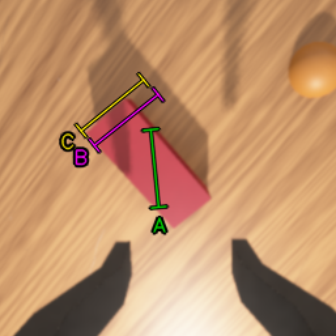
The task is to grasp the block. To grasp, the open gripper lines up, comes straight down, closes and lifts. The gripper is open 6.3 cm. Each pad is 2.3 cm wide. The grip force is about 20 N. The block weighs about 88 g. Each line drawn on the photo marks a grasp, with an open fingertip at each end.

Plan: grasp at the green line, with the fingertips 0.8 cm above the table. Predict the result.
A finger hits the block on the way in.
